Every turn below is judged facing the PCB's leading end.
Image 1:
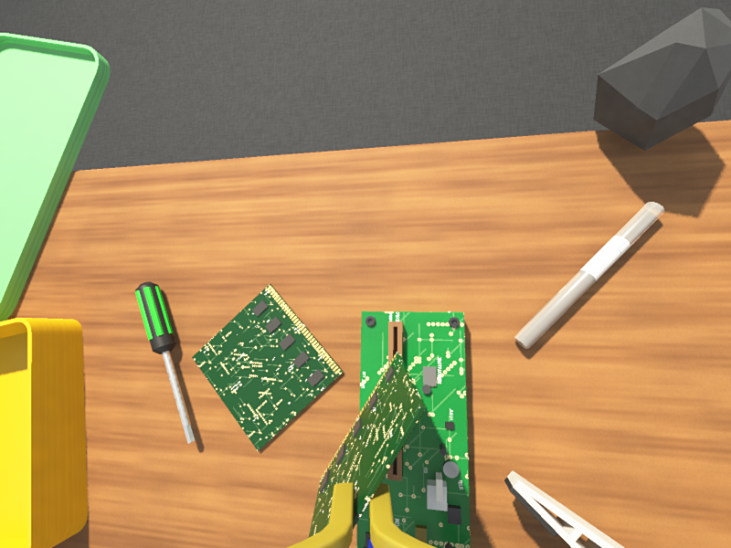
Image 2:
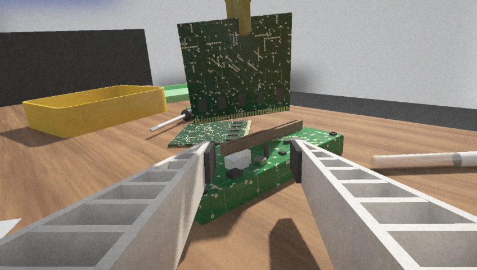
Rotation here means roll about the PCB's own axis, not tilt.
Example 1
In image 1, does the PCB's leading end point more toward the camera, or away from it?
Away
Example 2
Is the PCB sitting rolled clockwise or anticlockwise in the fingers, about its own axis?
Anticlockwise
